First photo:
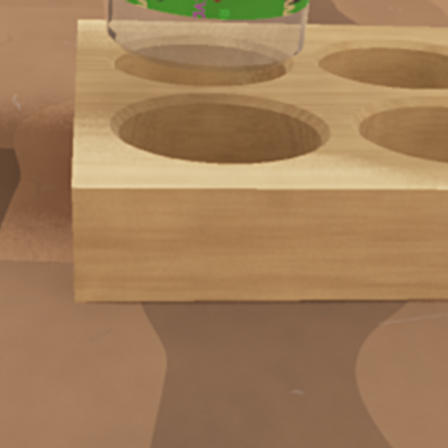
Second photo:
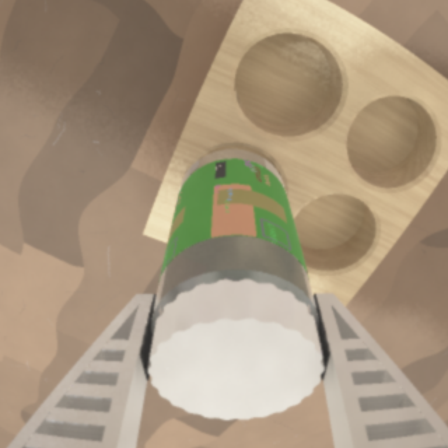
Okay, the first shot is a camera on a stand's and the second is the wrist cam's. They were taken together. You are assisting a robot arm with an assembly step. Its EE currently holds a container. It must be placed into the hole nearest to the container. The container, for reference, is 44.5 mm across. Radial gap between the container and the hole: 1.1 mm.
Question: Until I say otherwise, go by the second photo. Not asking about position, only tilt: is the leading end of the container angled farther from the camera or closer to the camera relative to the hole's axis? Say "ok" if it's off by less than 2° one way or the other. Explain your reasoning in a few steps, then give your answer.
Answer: Leading end at [232, 196]
50 mm back along its center line: [233, 271]
If it were straight, that would be at [231, 265]
The difference has a component of 6.3 px farther from the camera
At about 2.58 px/mm, that's 6.3 / 2.58 = 2.4 mm
Its rear end leans asin(2.4 / 50) = 3° that way, so its leading end points closer to the camera
=> closer

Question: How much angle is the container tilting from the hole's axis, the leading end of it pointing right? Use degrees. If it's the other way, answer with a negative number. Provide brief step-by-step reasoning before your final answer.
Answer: Leading end at [232, 196]
50 mm back along its center line: [233, 271]
If it were straight, that would be at [231, 265]
The difference has a component of 2.3 px right
At about 3.2 px/mm, that's 2.3 / 3.2 = 0.7 mm
Its rear end leans asin(0.7 / 50) = 1° that way, so its leading end points left
=> -1

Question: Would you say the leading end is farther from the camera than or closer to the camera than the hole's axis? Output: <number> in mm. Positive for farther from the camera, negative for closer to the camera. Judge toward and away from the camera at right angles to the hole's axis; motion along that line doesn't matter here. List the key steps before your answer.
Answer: The second photo: leading end at [232, 196], hole at [234, 193]
The first photo: leading end at [205, 43], hole at [220, 125]
Let g be the gap along the axis, d the offset away from the second photo's camera, and s the offset to the right in the second photo
s ≈ -1.0 mm
In the second photo it looks 1.2 mm out along the axis: 0.42 g + 0.91 d + 0.01 s = 1.2
In the first photo it looks 18.0 mm out along the axis: 0.95 g - 0.27 d + 0.16 s = 18.0
Solving: g = 17.2 mm, d = -6.6 mm
=> -6.6
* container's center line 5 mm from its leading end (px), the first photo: [206, 21]
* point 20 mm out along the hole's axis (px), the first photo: [224, 38]
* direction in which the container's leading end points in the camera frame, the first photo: [-0.08, 0.85, 0.53]
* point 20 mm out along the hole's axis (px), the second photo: [234, 213]
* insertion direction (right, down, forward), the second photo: [0.00, -0.61, 0.79]
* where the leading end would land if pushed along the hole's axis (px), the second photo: [232, 180]
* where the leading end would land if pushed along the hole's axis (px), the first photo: [202, 117]
